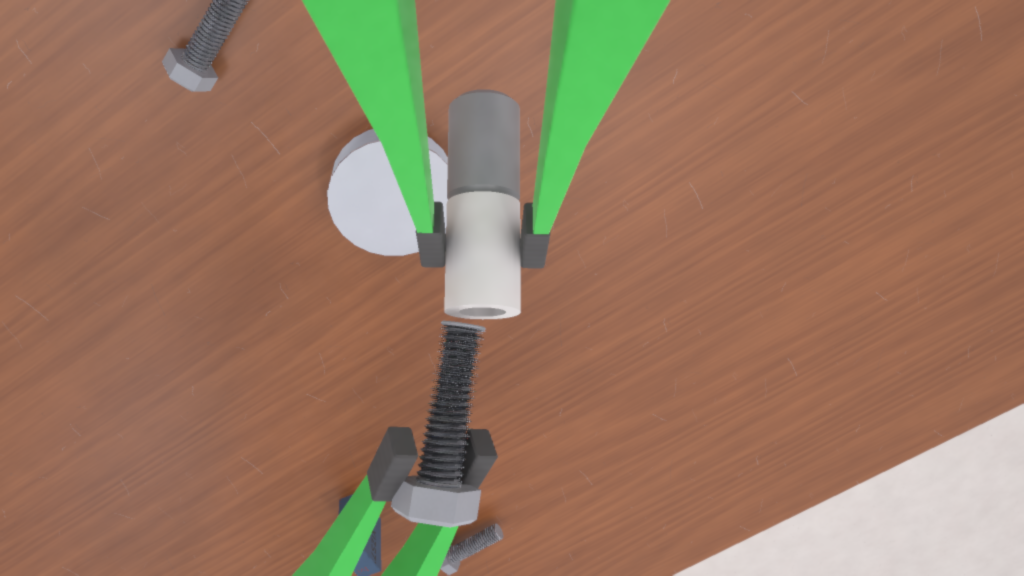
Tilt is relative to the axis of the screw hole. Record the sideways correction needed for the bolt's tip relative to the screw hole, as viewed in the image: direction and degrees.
Left, 8°
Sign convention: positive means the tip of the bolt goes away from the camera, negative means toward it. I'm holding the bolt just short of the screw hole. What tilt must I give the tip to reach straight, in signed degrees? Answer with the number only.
7
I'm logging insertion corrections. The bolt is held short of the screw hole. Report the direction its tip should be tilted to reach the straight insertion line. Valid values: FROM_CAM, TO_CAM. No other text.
FROM_CAM
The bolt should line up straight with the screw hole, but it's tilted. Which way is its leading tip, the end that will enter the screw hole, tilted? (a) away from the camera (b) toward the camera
b
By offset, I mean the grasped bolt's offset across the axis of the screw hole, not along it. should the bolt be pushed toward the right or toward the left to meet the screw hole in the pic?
toward the right
